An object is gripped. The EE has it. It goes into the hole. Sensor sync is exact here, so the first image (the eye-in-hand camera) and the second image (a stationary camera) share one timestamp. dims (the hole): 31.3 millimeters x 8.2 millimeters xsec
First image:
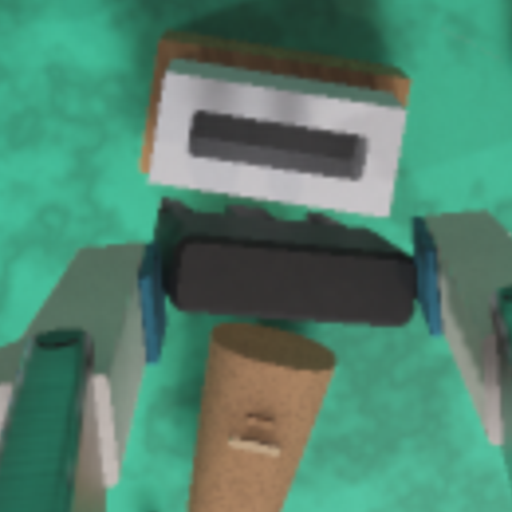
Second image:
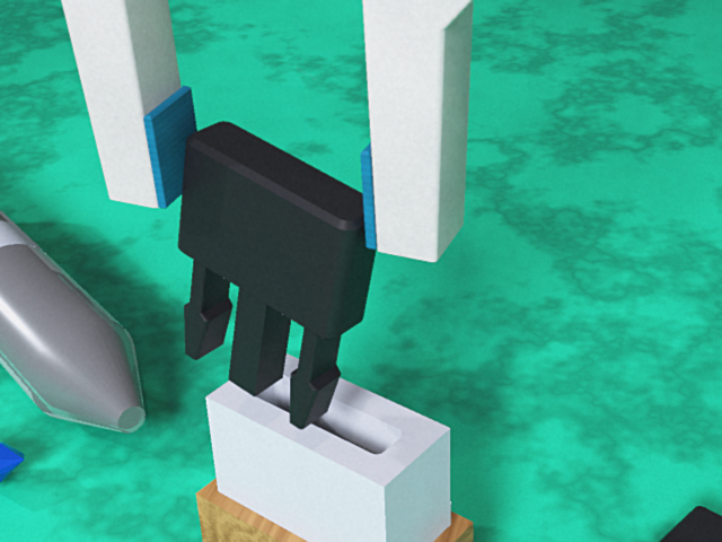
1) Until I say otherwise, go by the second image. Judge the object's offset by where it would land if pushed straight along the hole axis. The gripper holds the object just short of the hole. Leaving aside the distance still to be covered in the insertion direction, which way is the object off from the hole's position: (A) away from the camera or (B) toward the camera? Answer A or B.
B
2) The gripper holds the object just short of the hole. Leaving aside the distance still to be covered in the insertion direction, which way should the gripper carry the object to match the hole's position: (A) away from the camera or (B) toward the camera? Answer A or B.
A
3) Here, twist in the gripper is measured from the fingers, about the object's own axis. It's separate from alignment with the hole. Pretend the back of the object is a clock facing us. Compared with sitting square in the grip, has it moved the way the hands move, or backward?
It has moved the way the hands move, 13°.
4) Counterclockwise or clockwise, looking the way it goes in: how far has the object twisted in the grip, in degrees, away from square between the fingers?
clockwise, 13 degrees
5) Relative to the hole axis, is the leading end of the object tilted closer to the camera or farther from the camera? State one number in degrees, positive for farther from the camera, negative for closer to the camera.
4
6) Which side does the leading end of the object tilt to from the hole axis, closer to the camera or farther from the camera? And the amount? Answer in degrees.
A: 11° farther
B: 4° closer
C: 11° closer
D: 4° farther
D
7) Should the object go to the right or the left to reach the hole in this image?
The right
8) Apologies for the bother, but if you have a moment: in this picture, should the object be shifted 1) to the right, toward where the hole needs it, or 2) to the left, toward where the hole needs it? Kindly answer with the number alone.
1
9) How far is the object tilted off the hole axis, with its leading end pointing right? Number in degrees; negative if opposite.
-10
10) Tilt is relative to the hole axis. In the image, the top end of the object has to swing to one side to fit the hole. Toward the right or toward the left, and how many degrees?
Toward the left, 10°
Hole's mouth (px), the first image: (278, 145)
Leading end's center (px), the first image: (240, 227)
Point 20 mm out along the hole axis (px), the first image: (281, 167)
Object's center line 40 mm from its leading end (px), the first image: (293, 278)
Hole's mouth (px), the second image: (325, 412)
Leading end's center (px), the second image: (255, 381)
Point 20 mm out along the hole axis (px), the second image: (319, 322)
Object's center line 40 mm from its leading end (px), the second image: (281, 186)
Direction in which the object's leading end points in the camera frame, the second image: [-0.15, 0.81, 0.57]
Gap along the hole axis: 12.6 mm
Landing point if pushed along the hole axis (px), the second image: (261, 437)
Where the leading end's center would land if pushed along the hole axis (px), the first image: (240, 210)
